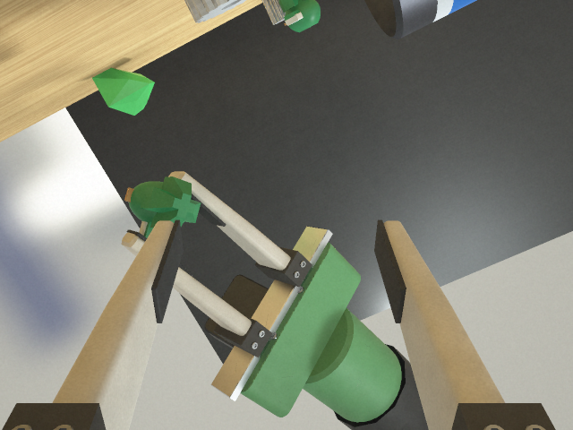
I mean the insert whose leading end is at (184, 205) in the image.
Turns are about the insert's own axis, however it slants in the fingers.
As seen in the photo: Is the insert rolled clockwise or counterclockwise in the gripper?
Counterclockwise

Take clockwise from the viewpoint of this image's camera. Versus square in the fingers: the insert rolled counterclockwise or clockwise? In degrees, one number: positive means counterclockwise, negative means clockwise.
20.6

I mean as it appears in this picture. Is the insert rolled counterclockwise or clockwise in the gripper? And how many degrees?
Counterclockwise, 20.6°

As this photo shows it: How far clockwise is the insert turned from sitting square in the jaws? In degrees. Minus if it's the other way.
-20.6
